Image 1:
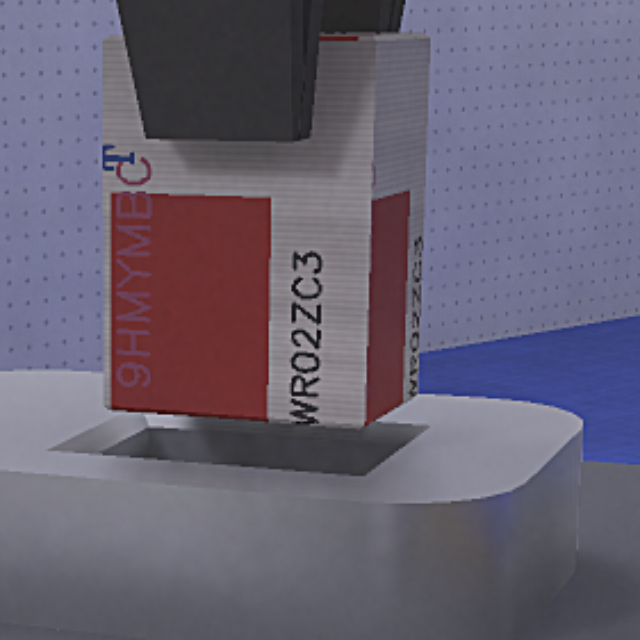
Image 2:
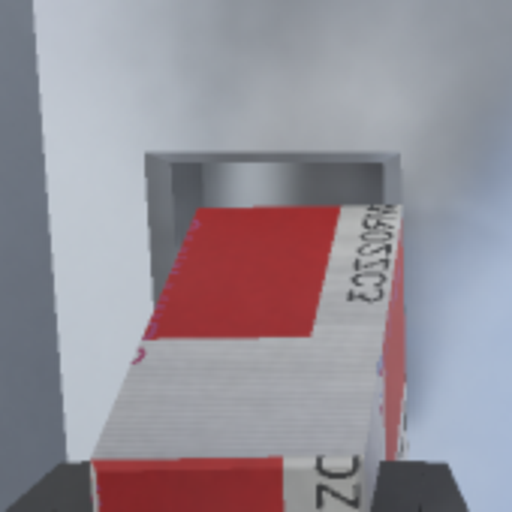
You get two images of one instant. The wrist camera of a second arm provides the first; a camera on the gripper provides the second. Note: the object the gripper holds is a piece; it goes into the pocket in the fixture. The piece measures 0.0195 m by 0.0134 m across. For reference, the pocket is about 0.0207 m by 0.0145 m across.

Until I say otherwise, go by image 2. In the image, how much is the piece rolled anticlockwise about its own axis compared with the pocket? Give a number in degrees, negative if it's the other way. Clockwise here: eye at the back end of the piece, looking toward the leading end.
0.0
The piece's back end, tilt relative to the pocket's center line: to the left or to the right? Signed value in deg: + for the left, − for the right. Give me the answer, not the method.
-1.4
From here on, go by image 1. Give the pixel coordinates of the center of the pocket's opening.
[242, 437]
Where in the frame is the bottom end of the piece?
[262, 404]
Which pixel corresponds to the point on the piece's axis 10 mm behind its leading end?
[264, 267]
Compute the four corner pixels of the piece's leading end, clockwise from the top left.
[103, 410], [172, 382], [417, 398], [364, 430]
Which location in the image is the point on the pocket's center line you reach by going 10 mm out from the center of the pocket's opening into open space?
[243, 300]
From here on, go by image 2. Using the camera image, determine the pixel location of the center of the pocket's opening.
[278, 310]
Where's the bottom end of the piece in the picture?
[305, 336]
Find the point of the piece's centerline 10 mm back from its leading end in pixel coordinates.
[283, 430]
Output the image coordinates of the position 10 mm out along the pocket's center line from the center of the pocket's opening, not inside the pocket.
[249, 399]
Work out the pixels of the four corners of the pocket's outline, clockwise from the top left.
[165, 171], [380, 171], [387, 443], [181, 443]
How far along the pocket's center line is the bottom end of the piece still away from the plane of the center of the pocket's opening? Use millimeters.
2 mm
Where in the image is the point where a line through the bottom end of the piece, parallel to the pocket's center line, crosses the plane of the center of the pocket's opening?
[310, 319]
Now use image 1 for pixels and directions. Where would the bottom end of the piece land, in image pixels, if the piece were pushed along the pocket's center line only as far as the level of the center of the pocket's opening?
[262, 432]
